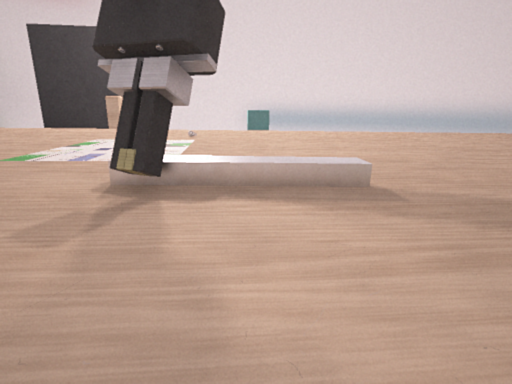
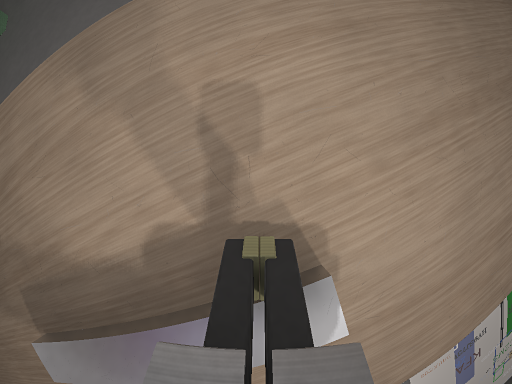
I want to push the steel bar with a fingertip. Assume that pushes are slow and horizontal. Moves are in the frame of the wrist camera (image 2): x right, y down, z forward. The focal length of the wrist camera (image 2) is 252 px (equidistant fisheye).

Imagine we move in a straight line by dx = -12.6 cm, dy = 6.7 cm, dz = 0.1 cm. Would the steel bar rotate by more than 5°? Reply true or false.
false
